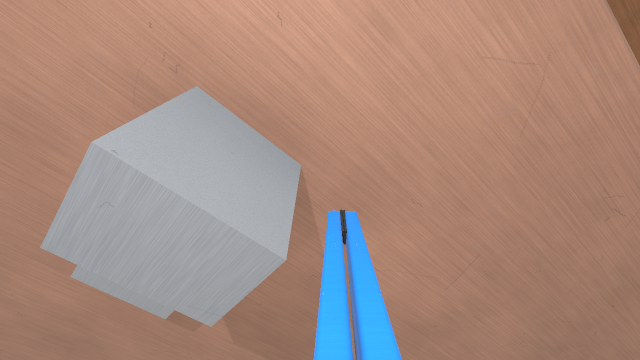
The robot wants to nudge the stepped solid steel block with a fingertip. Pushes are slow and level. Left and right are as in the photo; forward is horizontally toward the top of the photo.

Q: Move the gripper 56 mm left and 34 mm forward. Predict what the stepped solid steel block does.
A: It slides, and turns counterclockwise by about 30° (seen from above).

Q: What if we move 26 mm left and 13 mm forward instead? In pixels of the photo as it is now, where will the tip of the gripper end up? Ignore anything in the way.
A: (286, 192)

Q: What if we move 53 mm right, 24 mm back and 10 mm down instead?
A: (435, 240)

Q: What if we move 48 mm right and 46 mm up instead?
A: (493, 301)

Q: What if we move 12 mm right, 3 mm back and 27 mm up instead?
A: (375, 262)
